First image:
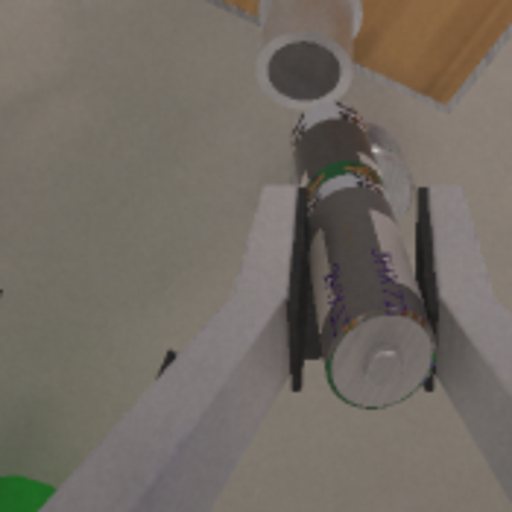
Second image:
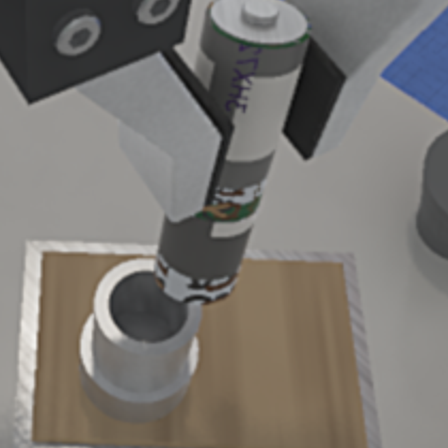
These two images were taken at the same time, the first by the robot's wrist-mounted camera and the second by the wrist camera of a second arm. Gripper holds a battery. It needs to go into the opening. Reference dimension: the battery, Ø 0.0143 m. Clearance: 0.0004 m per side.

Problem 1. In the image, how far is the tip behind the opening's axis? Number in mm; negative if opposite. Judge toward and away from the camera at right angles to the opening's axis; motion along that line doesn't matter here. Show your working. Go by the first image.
The first image: tip at (328, 135), opening at (304, 71)
The second image: tip at (194, 275), opening at (148, 305)
Let g be the gap along the axis, d the offset away from the first image's camera, and s the offset to the right in the first image
s ≈ 5.8 mm
In the first image it looks 11.0 mm out along the axis: 0.65 g + 0.76 d - 0.02 s = 11.0
In the second image it looks 6.8 mm out along the axis: 0.45 g - 0.72 d + 0.53 s = 6.8
Solving: g = 13.4 mm, d = 3.2 mm
Final answer: 3.2

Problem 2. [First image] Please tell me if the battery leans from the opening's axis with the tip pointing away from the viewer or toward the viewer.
Away

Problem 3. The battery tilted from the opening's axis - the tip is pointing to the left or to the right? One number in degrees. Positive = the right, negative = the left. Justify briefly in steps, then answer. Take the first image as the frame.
Tip at (328, 135)
50 mm back along its center line: (382, 361)
If it were straight, that would be at (311, 434)
The difference has a component of 63.8 px to the right
At about 7.91 px/mm, that's 63.8 / 7.91 = 8.1 mm
Its rear end leans asin(8.1 / 50) = 9° that way, so its tip points to the left
Final answer: -9

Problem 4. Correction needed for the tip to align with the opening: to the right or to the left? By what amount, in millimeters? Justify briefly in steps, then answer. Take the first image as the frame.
Tip at (328, 135), opening at (304, 71)
Gap along the axis ≈ 13.4 mm
Pushed straight in, it lands at (331, 86)
Its miss has a component of 28.1 px to the right
Scale that way ≈ 4.84 px/mm
Offset = 28.1 / 4.84 = 5.8 mm
Final answer: Left, 5.8 mm
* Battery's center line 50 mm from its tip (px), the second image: (258, 17)
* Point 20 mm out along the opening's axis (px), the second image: (159, 253)
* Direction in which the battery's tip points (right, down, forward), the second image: [-0.07, 0.72, 0.69]
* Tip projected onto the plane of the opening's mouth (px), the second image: (184, 309)

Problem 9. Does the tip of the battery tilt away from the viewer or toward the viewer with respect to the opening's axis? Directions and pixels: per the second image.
Toward

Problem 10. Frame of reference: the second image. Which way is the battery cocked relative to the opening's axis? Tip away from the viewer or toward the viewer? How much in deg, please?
Toward, 16 deg
